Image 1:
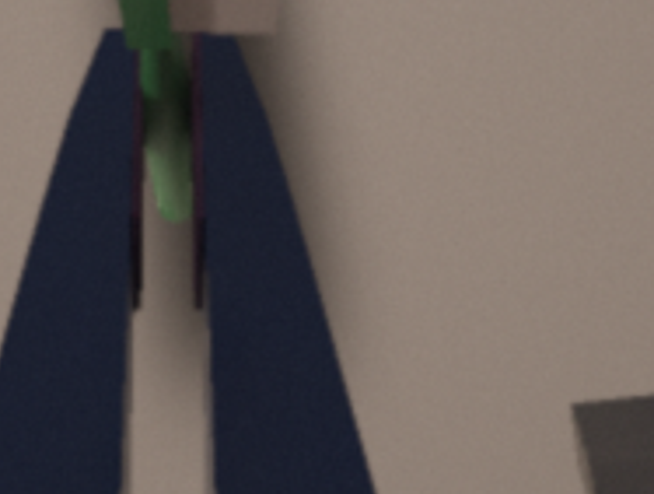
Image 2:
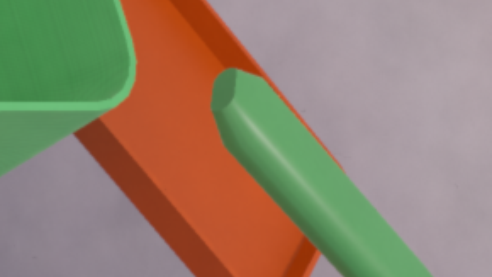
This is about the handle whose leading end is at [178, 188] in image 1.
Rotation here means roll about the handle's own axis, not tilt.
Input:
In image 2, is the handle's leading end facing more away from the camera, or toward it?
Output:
Toward
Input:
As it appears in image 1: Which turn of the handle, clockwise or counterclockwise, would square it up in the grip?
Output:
Counterclockwise
